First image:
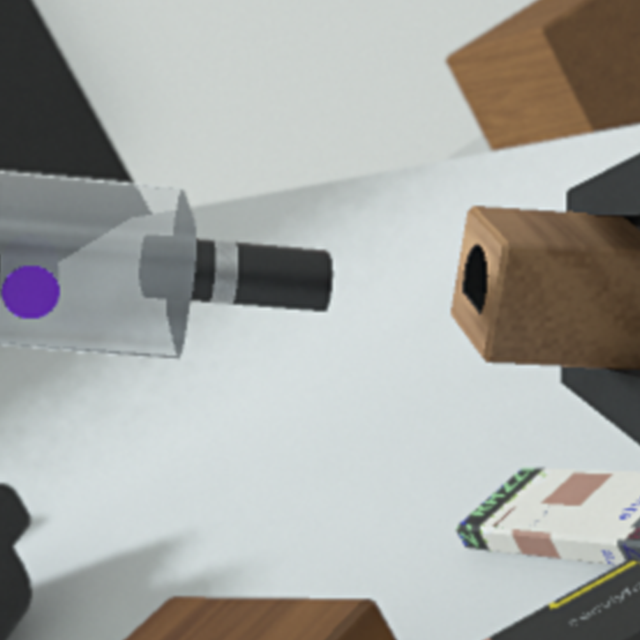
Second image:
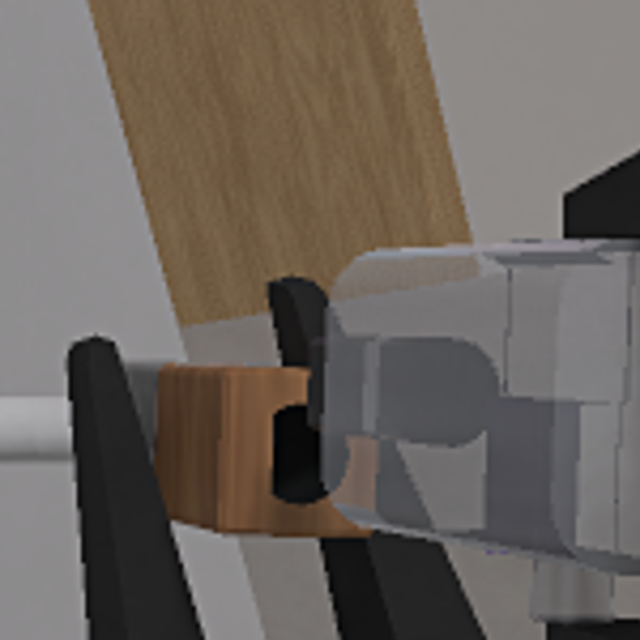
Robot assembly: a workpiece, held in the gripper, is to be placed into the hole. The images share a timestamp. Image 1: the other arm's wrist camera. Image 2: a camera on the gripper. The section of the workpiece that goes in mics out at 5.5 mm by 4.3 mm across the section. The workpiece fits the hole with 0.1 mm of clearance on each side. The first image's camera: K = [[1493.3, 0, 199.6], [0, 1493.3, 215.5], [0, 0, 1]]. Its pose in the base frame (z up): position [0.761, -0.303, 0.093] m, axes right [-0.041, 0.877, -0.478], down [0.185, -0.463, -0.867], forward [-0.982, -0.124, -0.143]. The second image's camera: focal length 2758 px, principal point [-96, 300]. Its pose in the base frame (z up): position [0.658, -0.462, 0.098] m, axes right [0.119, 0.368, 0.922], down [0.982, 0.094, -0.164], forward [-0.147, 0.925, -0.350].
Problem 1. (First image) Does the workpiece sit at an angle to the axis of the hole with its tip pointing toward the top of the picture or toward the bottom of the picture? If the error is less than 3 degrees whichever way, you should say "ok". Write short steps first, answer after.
Tip at [325, 283]
20 mm back along its center line: [78, 262]
If it were straight, that would be at [77, 269]
The difference has a component of 7.0 px toward the top of the picture
At about 12.7 px/mm, that's 7.0 / 12.7 = 0.6 mm
Its rear end leans asin(0.6 / 20) = 2° that way, so its tip points toward the bottom of the picture
Final answer: ok
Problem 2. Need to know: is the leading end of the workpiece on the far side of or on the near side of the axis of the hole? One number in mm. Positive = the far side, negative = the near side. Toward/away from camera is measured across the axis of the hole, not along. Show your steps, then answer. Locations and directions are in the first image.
The first image: tip at [325, 283], hole at [474, 282]
The second image: tip at [333, 384], hole at [301, 454]
Let g be the gap along the axis, d the offset away from the first image's camera, and s the offset downward in the first image
s ≈ 0.8 mm
In the first image it looks 11.9 mm out along the axis: 0.95 g + 0.32 d = 11.9
In the second image it looks -4.1 mm across the axis (down is positive): -0.89 d + 0.45 s = -4.1
Solving: g = 10.8 mm, d = 5.0 mm
Final answer: 5.0
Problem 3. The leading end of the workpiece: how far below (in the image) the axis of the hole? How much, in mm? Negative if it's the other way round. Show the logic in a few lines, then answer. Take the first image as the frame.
Tip at [325, 283], hole at [474, 282]
Gap along the axis ≈ 10.8 mm
Pushed straight in, it lands at [454, 291]
Its miss has a component of 10.3 px toward the bottom of the picture
Scale that way ≈ 12.48 px/mm
Offset = 10.3 / 12.48 = 0.8 mm
Final answer: 0.8
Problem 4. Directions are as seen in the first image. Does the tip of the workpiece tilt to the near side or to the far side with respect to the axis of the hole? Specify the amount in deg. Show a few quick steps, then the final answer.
If it were straight, the workpiece would be seen about 77° from end-on
It's seen about 76° from end-on
Its rear end leans 77 - 76 = 1° to the near side, so its tip points to the far side
Final answer: 1 degree to the far side
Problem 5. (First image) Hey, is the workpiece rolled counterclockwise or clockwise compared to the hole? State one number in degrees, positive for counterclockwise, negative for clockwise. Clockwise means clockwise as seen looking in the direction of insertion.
0
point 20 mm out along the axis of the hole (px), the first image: [224, 267]
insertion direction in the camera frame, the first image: [0.99, 0.06, 0.14]
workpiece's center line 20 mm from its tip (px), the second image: [497, 395]
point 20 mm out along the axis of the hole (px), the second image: [439, 475]
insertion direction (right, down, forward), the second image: [-0.22, 0.00, 0.98]
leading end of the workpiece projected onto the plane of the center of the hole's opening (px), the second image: [264, 378]
